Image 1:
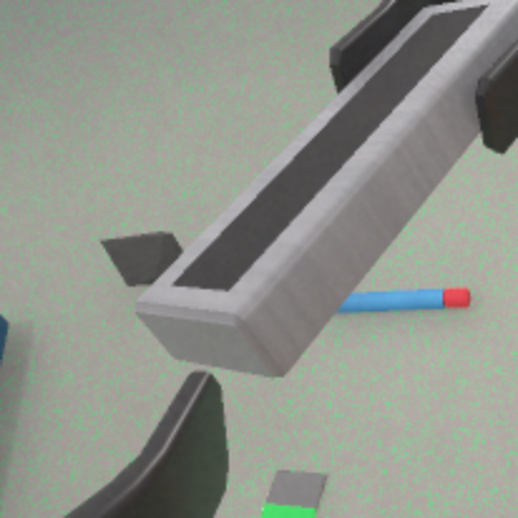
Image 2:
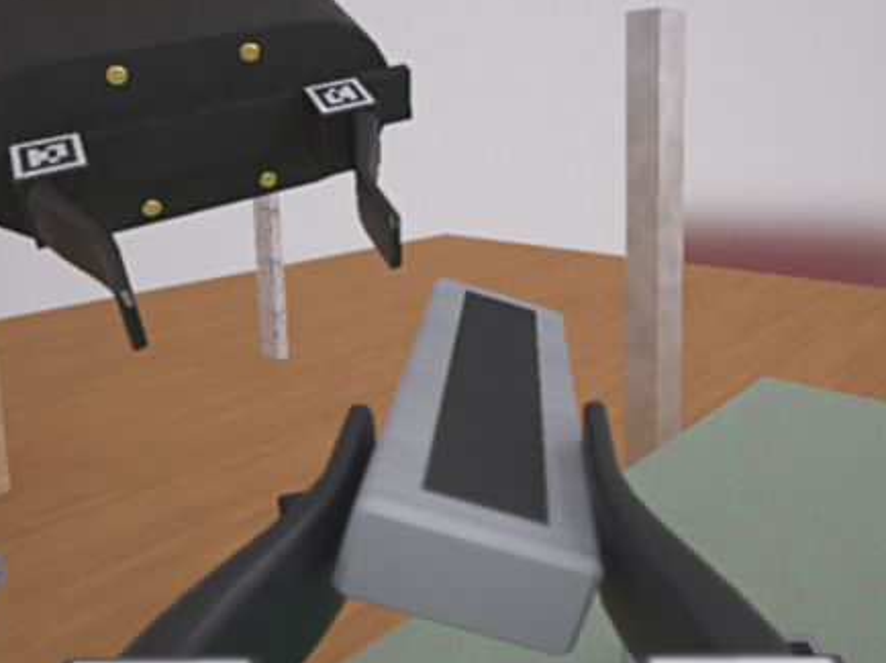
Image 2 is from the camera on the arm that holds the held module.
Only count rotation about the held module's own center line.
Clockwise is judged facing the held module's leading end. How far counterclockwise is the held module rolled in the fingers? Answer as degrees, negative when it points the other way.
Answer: 18
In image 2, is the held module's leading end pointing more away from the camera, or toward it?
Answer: away
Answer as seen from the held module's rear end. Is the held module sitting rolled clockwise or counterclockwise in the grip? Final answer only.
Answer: clockwise
